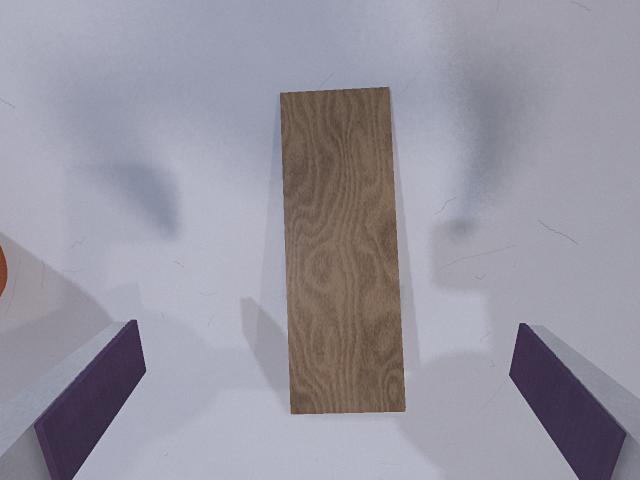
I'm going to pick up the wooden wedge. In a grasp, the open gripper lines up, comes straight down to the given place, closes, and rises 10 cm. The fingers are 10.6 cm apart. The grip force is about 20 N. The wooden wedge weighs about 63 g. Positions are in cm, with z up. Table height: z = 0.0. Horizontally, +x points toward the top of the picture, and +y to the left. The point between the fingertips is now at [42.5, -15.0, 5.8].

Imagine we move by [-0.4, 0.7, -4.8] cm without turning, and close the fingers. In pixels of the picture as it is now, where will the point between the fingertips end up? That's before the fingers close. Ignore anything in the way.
[310, 284]

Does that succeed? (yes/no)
yes
